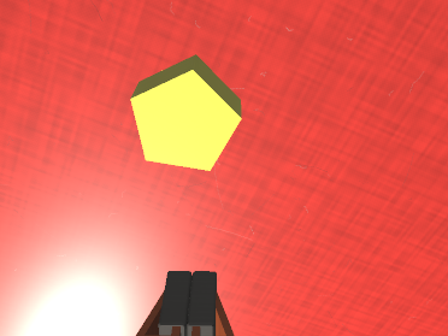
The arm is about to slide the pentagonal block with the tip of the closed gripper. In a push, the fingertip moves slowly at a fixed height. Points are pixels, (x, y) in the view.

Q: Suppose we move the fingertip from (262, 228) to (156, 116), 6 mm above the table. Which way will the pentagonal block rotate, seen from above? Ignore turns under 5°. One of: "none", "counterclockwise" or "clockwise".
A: clockwise
